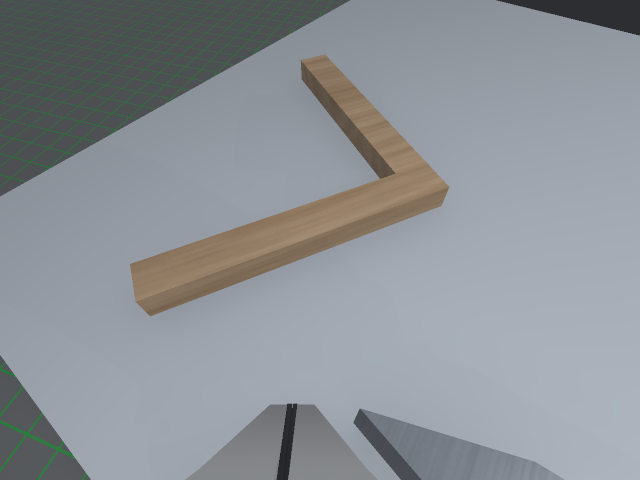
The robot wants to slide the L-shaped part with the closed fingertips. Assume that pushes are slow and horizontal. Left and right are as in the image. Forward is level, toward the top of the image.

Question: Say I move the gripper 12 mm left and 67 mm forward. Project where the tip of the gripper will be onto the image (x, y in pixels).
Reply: (269, 222)

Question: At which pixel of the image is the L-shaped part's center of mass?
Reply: (329, 169)

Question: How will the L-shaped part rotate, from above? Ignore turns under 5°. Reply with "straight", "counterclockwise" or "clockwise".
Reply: clockwise

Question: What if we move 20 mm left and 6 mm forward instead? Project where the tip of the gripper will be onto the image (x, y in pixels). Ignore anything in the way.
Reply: (225, 389)

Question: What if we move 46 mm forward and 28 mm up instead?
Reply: (293, 218)

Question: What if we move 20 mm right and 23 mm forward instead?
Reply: (359, 330)

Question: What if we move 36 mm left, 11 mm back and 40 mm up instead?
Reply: (57, 439)

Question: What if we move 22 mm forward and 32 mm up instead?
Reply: (287, 285)
